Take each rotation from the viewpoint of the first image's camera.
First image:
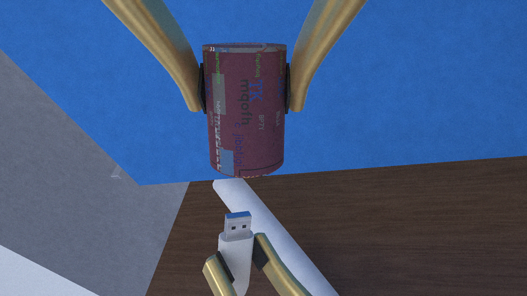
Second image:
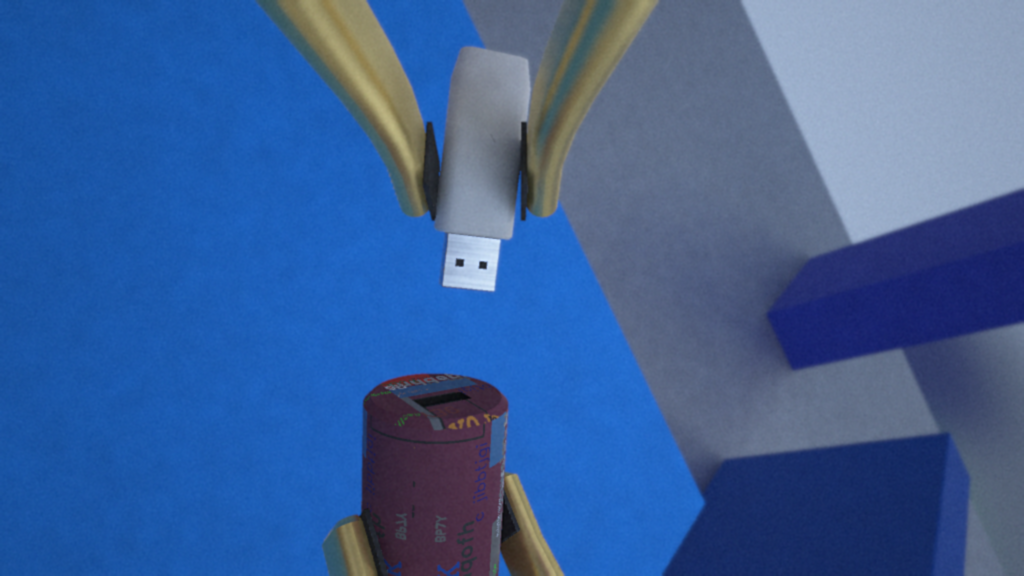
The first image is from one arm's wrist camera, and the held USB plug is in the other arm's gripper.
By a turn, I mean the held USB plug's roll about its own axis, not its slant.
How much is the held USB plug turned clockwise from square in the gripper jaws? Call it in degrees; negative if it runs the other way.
16
